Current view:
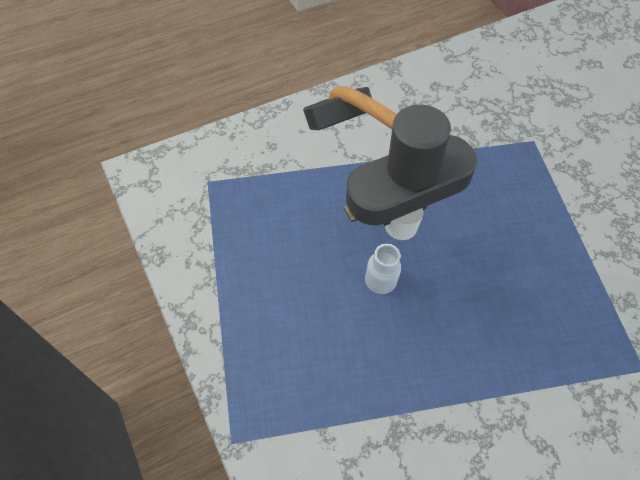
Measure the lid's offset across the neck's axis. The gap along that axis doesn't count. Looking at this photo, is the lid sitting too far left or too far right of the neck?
It's sitting too far right.
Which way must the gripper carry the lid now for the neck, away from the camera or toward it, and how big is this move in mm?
Toward the camera, 5 mm.
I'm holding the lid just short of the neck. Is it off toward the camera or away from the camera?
It's off away from the camera.
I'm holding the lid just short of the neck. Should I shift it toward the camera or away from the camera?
I should shift it toward the camera.
